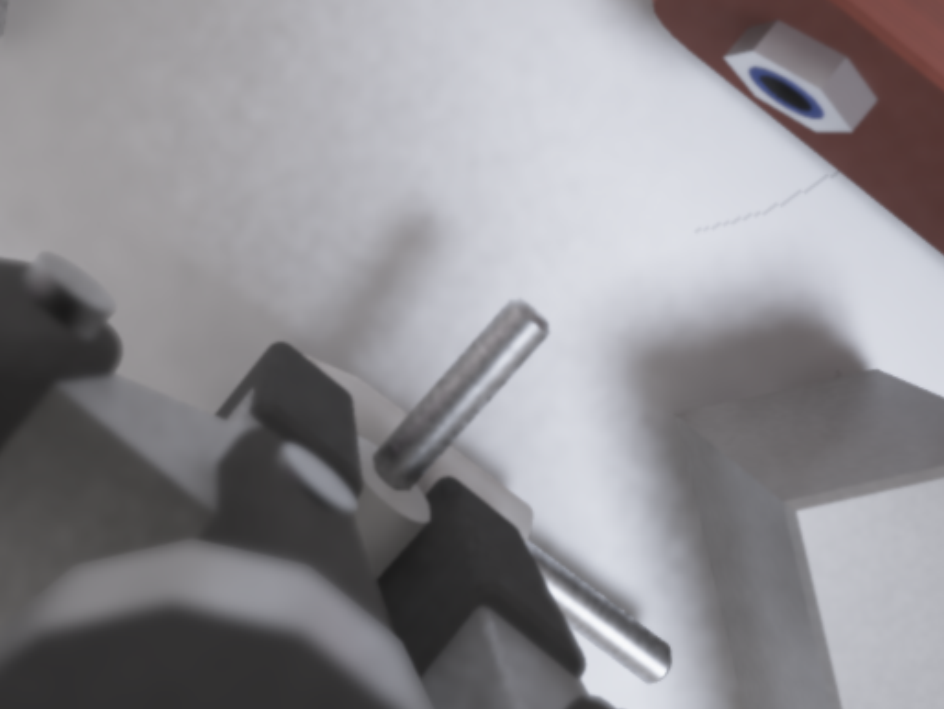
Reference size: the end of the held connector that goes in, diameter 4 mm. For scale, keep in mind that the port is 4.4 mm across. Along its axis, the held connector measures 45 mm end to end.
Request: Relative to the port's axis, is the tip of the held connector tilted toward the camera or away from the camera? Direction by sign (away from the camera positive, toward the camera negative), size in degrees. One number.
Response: -5

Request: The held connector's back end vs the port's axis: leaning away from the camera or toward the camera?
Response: away

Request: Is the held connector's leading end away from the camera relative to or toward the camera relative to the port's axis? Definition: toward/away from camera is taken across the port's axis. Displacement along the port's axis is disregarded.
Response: away

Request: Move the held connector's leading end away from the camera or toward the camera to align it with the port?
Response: toward

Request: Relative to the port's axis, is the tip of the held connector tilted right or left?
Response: right

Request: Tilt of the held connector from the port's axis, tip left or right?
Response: right
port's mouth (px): [785, 92]
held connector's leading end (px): [534, 311]
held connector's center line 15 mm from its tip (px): [411, 450]
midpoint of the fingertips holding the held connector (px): [327, 526]
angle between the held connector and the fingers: 97°
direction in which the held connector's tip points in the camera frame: [0.64, -0.76, -0.12]
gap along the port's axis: 24.5 mm
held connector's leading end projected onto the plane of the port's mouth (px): [733, 67]
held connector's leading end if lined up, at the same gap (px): [578, 346]
